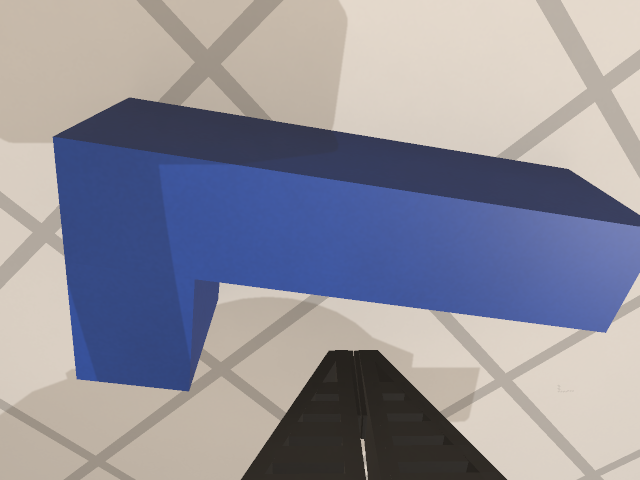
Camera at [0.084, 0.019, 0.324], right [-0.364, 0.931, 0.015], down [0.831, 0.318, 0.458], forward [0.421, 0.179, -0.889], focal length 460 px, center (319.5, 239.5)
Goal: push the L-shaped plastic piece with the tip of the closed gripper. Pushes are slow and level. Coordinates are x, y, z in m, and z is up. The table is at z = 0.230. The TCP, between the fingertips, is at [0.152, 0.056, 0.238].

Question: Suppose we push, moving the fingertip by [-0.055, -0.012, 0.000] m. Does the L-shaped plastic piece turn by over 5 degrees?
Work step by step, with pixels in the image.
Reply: The push goes from [352, 360] to [411, 132].
In the image, it goes mostly up.
The center of mass is at [309, 225]. Projected to the push's height, it's at [310, 211].
The push's line passes right of the center of mass.
Pushing up, right of the center of mass, turns it counterclockwise.
Answer: Yes.

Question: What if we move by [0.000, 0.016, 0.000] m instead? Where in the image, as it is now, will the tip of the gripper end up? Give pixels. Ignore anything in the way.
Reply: [412, 378]
